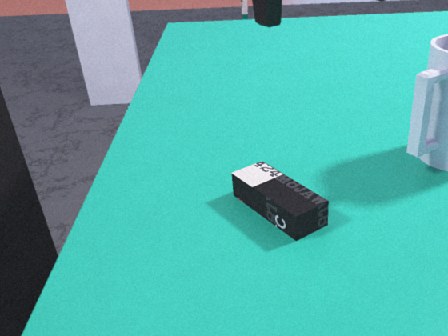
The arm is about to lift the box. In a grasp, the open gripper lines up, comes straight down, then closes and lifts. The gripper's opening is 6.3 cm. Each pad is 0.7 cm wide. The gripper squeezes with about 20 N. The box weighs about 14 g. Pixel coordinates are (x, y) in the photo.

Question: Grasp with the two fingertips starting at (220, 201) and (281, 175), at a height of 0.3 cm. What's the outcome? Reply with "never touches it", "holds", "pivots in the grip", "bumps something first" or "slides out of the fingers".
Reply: holds
